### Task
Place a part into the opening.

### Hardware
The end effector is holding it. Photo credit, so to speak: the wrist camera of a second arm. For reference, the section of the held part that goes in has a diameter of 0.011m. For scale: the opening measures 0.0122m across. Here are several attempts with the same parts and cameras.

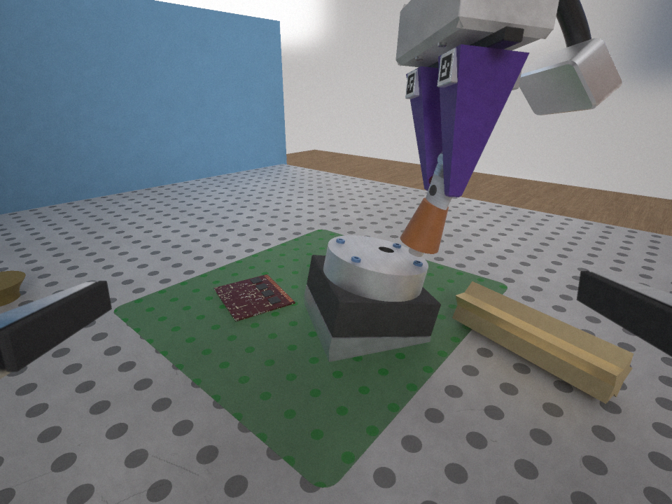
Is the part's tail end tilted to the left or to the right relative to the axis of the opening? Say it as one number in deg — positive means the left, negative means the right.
-5.7
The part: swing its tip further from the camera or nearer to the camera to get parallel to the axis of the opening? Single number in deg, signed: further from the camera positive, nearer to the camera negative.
-5.1
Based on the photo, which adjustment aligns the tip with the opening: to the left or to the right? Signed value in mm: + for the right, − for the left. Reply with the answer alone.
-21.3
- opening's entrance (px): [386, 249]

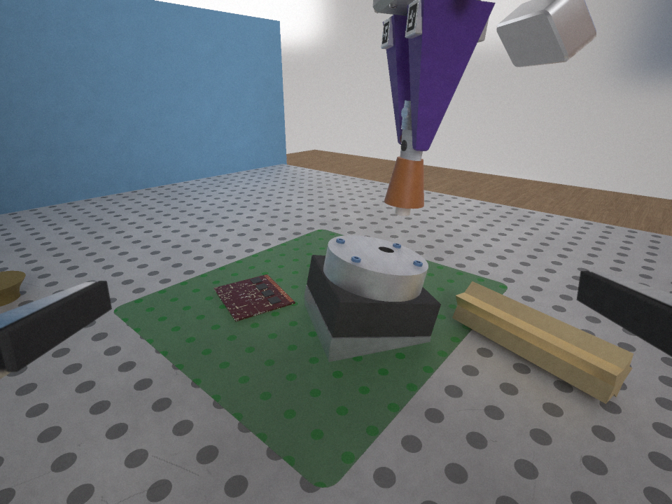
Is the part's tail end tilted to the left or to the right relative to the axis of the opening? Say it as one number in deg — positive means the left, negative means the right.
6.4
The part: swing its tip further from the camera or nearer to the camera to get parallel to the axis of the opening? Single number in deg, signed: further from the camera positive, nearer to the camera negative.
-3.1
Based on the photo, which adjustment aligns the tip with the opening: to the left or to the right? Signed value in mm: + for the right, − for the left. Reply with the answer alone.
-5.0
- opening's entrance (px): [386, 249]

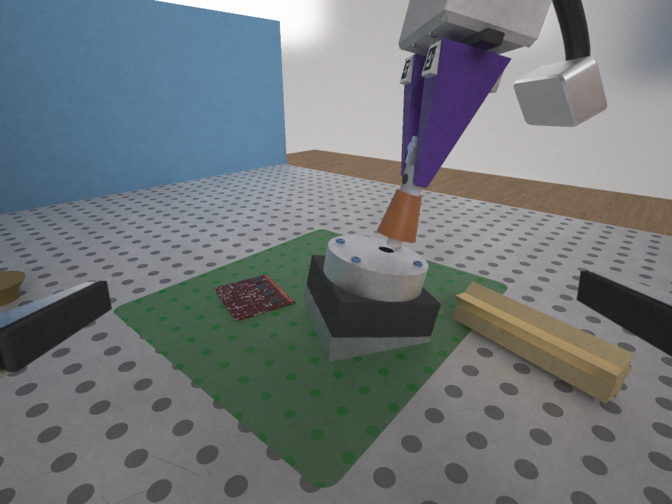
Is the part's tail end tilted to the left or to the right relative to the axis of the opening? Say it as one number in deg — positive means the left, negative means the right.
-2.4
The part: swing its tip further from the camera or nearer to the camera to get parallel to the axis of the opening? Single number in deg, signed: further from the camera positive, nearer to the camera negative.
1.9
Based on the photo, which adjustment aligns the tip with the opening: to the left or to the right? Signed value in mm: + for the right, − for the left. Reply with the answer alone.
-4.2
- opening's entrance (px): [386, 249]

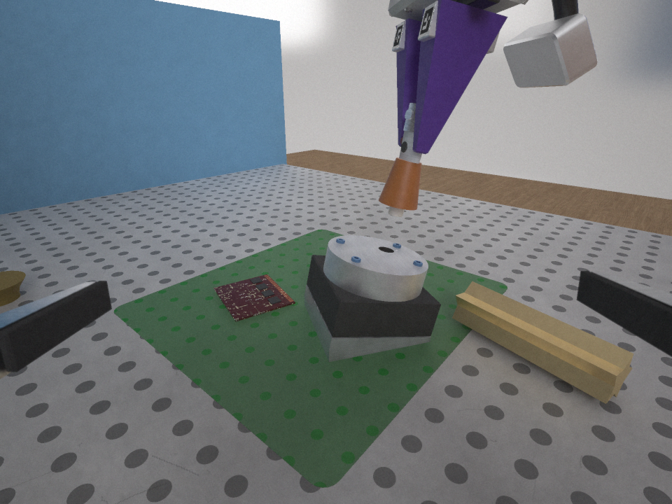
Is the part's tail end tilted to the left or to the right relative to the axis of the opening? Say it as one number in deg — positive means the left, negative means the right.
0.0
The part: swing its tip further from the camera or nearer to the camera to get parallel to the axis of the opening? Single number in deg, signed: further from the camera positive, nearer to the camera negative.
0.0
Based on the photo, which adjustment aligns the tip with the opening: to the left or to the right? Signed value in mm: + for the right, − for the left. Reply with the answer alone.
0.0
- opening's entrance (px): [386, 249]

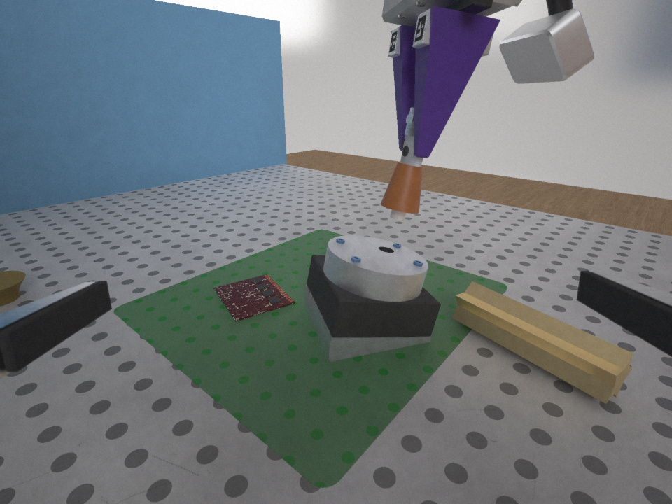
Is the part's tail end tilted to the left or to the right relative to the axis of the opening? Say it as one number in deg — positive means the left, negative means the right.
0.7
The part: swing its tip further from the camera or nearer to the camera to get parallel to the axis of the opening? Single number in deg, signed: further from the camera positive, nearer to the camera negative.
1.9
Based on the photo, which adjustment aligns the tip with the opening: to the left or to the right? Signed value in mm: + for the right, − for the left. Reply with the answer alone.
-2.1
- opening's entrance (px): [386, 249]

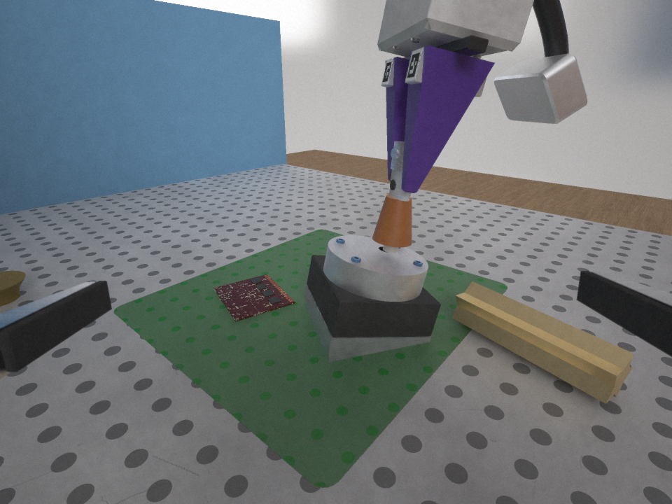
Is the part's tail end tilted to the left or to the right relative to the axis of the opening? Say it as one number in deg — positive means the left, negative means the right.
4.8
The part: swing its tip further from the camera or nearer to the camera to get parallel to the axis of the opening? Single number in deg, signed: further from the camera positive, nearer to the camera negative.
-1.8
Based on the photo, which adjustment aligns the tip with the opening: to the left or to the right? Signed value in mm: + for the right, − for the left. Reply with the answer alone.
-3.1
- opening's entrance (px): [386, 249]

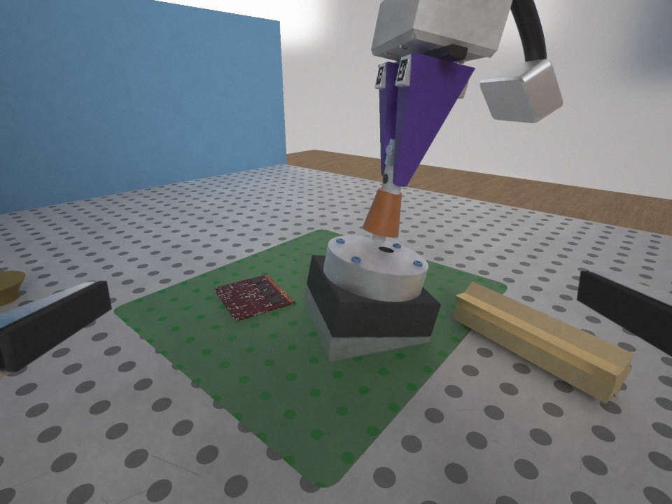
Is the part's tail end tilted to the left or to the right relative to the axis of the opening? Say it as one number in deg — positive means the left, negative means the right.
0.0
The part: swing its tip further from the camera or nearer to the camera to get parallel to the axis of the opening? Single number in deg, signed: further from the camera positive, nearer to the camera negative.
0.0
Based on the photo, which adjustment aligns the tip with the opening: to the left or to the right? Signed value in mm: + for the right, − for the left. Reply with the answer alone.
7.8
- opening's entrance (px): [386, 249]

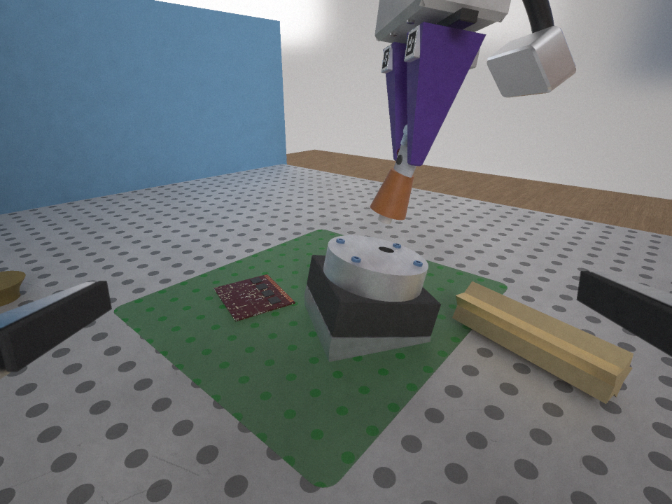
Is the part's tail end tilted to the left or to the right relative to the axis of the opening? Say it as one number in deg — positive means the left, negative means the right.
-6.6
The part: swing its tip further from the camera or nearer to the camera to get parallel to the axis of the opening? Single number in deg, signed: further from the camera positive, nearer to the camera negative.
-3.1
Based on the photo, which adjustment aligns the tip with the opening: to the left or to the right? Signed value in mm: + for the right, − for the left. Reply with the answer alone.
6.7
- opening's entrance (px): [386, 249]
